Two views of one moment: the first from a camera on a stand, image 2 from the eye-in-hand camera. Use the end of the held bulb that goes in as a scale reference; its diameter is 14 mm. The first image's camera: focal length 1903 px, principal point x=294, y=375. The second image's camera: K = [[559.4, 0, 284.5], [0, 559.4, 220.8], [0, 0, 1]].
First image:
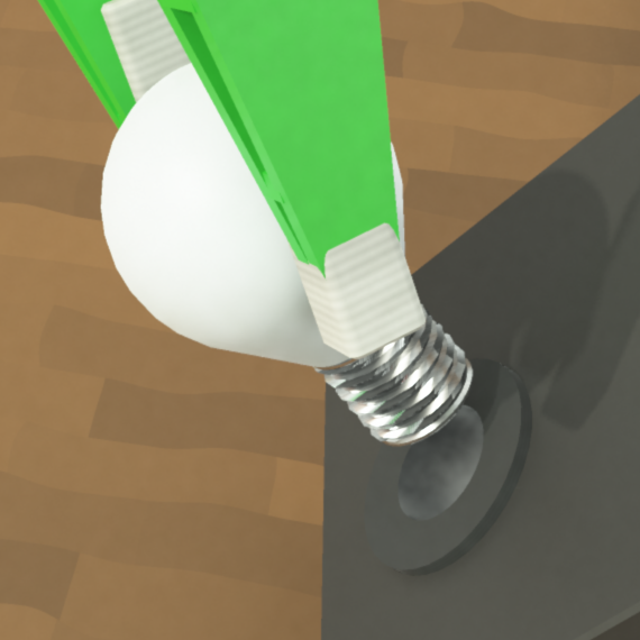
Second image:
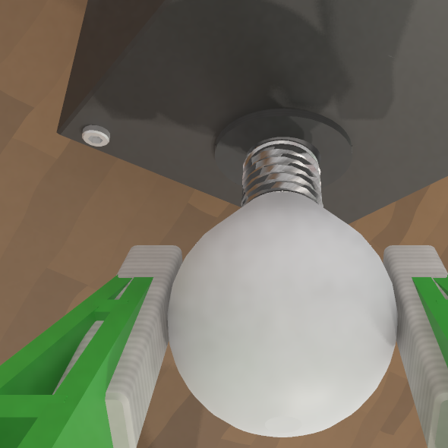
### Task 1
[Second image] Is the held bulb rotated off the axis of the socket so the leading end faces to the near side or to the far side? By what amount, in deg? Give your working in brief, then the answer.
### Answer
If it were straight, the held bulb would be seen about 56° from end-on
It's seen about 40° from end-on
Its rear end leans 56 - 40 = 16° to the near side, so its leading end points to the far side
So: 16° to the far side
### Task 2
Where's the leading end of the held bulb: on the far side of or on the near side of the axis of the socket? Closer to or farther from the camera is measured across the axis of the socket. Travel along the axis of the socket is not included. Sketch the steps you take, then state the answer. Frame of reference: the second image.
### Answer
The second image: leading end at x=281, y=167, socket at x=283, y=159
The first image: leading end at x=425, y=402, socket at x=439, y=462
Let g be the gap along the axis, d the offset away from the second image's camera, and s the offset to the right in the second image
s ≈ -0.4 mm
In the second image it looks 1.5 mm out along the axis: 0.83 g + 0.56 d = 1.5
In the first image it looks -5.1 mm across the axis (down is positive): 1.0 d + 0.03 s = -5.1
Solving: g = 5.2 mm, d = -5.1 mm
So: near side
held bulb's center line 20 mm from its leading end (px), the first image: x=321, y=282
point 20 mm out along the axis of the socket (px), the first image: x=304, y=387
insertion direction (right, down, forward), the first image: [0.77, 0.43, 0.46]
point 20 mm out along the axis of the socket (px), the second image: x=283, y=253
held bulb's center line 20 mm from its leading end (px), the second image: x=282, y=250
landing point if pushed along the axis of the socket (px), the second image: x=281, y=143
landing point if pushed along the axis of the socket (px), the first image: x=460, y=422
